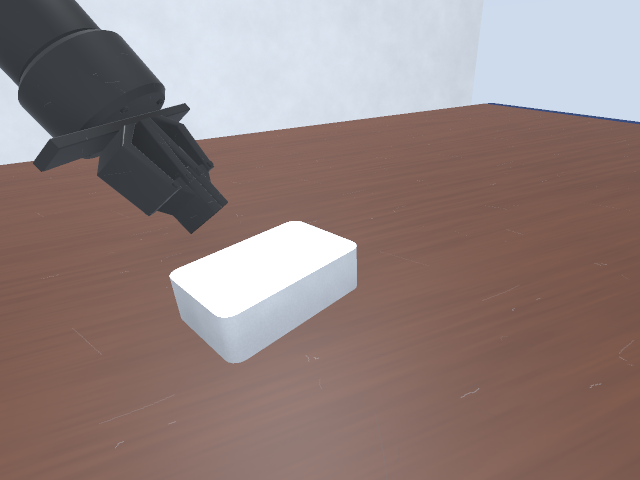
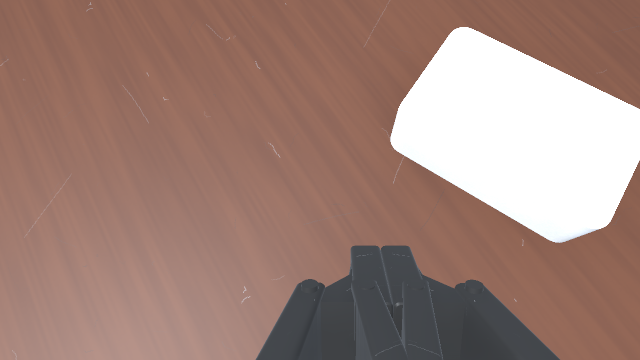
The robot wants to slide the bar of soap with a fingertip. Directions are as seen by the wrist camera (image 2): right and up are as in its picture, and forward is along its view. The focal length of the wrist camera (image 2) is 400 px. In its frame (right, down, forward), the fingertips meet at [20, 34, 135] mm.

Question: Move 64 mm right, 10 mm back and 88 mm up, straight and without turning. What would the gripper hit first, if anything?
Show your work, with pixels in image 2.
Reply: Path of the gripper's tip: [379, 281] to [587, 7]
Height above the table: 20 mm to 56 mm
Nothing is in the way.
Answer: Nothing

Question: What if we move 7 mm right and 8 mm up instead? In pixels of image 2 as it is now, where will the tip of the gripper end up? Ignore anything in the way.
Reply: [398, 259]
